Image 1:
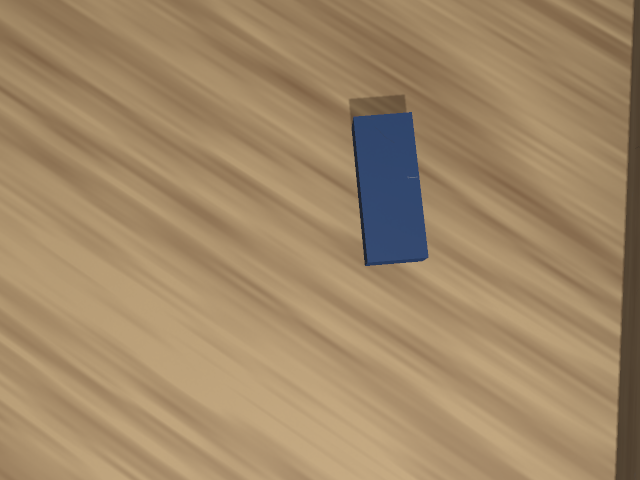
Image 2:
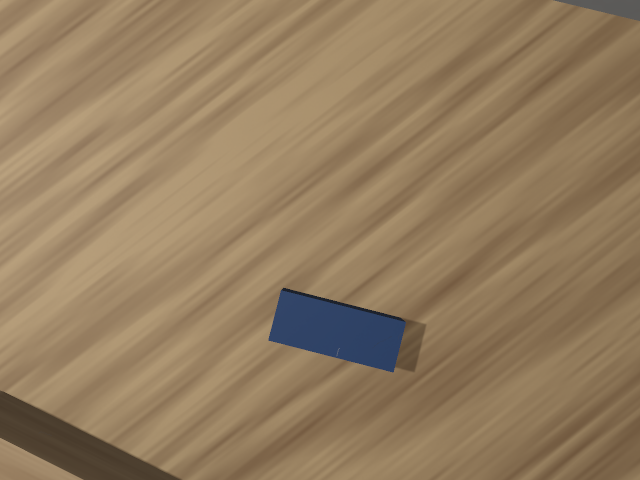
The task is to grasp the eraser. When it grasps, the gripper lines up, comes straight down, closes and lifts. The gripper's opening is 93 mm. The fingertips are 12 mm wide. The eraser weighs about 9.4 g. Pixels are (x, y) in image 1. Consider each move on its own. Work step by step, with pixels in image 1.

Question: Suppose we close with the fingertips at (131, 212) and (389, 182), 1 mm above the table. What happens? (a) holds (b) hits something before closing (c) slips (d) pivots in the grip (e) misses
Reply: Way in: a finger hits the eraser at (394, 159).
Answer: b

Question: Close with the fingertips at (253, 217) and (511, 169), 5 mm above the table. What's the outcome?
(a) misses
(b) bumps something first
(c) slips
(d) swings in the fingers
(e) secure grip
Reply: Way in: clear.
The fingers overlap it by 6 mm from their tips.
Width at the pads: 21 mm
Once gripped, the pads press on it head-on.
Weight: about 9.4 g
Center of mass: (388, 189), 1 mm horizontally from the middle of where it's gripped
The pads can hold that.
Answer: e

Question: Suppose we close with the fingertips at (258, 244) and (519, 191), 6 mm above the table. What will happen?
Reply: Way in: clear.
The fingers overlap it by 5 mm from their tips.
Width at the pads: 21 mm
Once gripped, the pads press on it about 5° from head-on.
Weight: about 9.4 g
Center of mass: (388, 189), 10 mm horizontally from the middle of where it's gripped
The pads can hold that.
Answer: It's held firmly, and lifts cleanly.

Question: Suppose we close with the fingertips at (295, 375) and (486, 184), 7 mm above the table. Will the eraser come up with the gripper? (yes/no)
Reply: Way in: clear.
The fingers overlap it by 5 mm from their tips.
They meet a corner or a slope.
That's too steep for friction to hold.
Answer: no

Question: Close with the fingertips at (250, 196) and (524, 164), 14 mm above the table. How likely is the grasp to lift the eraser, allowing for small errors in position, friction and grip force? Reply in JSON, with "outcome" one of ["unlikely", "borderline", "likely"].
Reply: Way in: clear.
Between the pads: nothing. They close 3 mm short of it.
Answer: {"outcome": "unlikely"}
